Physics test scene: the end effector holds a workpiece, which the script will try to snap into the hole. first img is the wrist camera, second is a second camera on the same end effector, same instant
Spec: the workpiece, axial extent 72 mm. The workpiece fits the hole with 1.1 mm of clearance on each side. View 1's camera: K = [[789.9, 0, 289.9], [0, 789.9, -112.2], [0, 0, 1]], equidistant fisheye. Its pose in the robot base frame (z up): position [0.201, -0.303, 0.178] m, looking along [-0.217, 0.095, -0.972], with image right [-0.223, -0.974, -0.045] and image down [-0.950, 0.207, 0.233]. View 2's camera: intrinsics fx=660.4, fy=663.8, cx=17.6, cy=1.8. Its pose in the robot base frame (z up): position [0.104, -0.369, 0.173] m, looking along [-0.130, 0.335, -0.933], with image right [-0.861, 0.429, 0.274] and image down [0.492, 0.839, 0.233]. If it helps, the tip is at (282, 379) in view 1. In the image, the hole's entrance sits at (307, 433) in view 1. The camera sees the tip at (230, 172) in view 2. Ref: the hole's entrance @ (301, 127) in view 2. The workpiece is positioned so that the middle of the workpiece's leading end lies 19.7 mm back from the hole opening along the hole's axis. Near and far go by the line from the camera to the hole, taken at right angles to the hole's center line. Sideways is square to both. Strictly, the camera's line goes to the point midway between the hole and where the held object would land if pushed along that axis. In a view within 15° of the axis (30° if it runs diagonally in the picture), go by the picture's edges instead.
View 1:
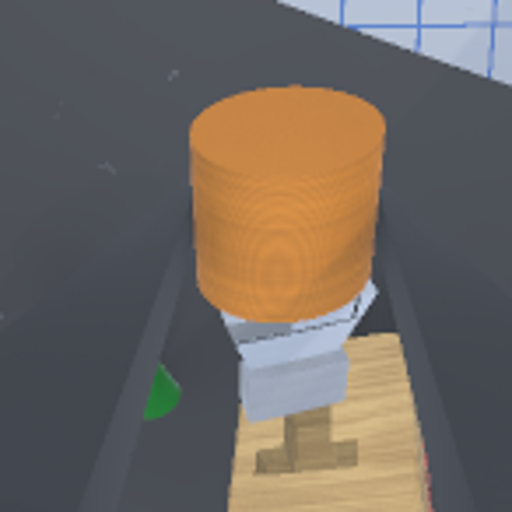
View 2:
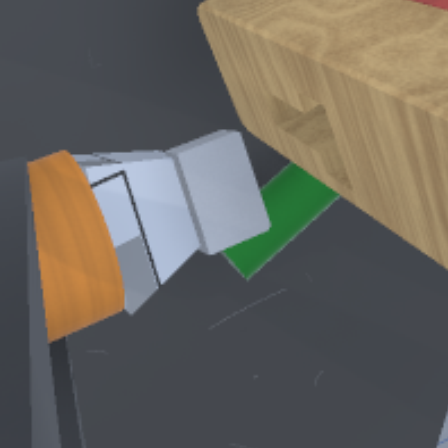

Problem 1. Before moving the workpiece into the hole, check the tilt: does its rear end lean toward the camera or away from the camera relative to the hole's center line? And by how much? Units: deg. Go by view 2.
toward, 11.0°
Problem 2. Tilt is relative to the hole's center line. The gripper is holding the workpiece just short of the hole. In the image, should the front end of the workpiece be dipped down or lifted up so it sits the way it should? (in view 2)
up
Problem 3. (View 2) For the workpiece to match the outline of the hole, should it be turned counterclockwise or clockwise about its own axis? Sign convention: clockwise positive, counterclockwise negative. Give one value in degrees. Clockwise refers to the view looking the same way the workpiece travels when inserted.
+20.7
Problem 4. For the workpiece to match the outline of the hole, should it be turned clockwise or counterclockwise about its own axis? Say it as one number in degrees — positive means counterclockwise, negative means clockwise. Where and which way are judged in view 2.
-20.7
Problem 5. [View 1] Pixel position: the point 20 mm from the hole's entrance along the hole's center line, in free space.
(288, 384)
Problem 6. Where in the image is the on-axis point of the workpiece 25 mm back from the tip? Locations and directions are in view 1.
(284, 309)
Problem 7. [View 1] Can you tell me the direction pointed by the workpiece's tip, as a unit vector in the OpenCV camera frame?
[-0.02, 0.96, 0.27]
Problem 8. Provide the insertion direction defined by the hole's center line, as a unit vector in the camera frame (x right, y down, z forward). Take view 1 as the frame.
[0.22, 0.95, 0.22]
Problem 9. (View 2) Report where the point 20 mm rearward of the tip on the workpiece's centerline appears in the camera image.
(155, 202)
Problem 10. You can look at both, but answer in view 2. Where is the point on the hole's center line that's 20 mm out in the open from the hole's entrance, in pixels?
(231, 172)
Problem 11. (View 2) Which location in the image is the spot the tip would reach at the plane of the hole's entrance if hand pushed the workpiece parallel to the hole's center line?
(297, 128)
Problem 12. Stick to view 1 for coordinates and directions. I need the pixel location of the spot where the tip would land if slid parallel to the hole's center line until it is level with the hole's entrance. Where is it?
(300, 428)
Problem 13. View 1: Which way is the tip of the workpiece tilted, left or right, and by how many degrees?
Left, 13.0 degrees
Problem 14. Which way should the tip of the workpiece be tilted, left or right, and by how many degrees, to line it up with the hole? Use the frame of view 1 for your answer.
Right, 13.0 degrees
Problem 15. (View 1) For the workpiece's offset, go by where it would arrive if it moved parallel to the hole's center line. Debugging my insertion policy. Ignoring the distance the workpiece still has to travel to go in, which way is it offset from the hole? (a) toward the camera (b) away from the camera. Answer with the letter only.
b
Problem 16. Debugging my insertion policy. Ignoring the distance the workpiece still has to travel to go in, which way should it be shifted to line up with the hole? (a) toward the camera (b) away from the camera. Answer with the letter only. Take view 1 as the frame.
a
